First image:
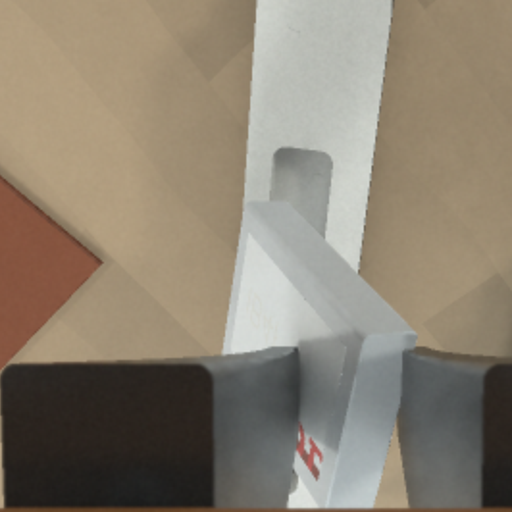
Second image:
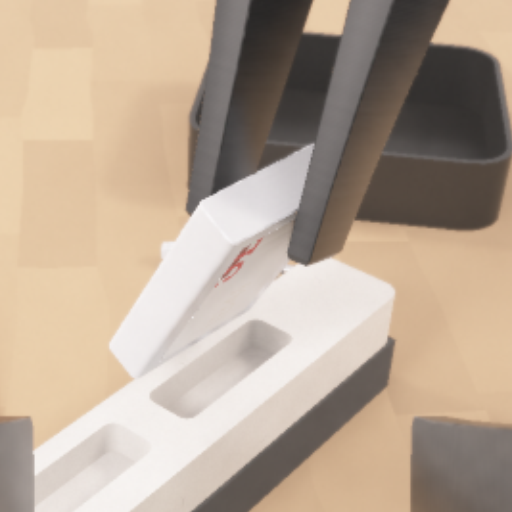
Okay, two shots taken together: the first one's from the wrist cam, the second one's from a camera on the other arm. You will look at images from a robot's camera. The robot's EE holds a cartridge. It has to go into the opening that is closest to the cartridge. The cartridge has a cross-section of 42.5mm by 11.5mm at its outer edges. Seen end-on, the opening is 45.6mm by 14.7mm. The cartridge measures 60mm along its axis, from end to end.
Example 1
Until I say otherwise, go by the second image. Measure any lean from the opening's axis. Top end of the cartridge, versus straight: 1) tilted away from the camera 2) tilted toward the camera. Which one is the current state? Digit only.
2
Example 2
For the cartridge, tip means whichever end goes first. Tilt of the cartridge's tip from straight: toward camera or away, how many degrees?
Away, 21.4°
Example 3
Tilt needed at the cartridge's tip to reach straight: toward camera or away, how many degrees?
Toward, 21.4°
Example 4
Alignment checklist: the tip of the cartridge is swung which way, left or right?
left
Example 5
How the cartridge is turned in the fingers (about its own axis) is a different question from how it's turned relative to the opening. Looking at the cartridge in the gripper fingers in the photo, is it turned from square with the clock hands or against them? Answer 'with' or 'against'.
with
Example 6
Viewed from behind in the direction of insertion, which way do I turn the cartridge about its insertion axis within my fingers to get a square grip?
Anticlockwise
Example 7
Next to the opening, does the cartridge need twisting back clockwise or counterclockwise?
counterclockwise
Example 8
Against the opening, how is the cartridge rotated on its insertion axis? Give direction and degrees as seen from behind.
Clockwise 4.3°
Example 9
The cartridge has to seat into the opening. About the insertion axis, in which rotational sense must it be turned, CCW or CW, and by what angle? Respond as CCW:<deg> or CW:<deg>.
CCW:4.3
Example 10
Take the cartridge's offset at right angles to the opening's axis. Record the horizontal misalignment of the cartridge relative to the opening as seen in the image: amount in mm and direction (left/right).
10.9 mm left
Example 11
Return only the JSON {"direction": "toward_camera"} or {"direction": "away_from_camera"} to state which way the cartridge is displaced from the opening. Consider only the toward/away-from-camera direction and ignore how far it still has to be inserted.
{"direction": "toward_camera"}
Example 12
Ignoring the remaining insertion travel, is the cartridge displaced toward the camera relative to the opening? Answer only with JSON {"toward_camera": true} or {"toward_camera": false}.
{"toward_camera": true}
